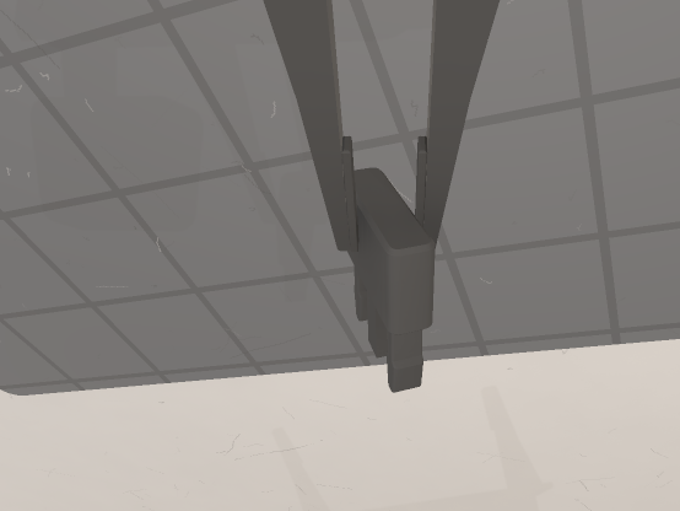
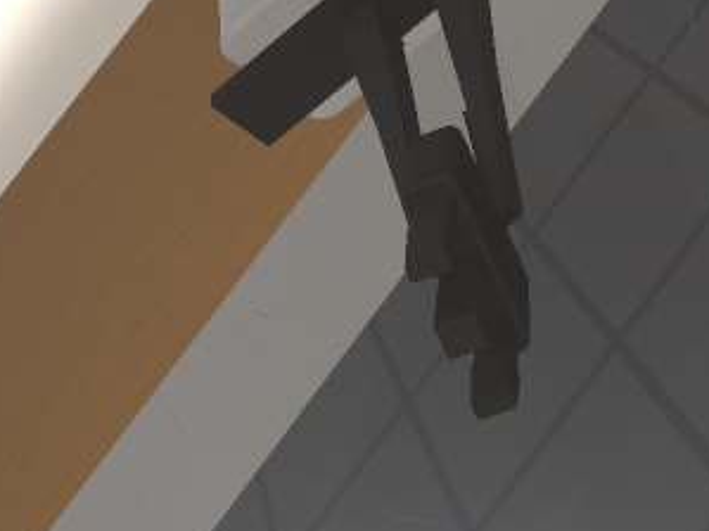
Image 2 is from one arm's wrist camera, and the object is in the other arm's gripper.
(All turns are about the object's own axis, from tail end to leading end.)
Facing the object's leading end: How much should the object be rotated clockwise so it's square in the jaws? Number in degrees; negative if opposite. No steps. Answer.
-19

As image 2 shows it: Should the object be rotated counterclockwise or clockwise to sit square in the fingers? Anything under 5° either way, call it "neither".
counterclockwise

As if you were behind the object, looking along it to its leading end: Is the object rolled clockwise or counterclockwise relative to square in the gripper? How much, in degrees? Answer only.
counterclockwise, 19°

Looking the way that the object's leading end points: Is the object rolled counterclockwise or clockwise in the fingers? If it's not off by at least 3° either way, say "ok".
counterclockwise
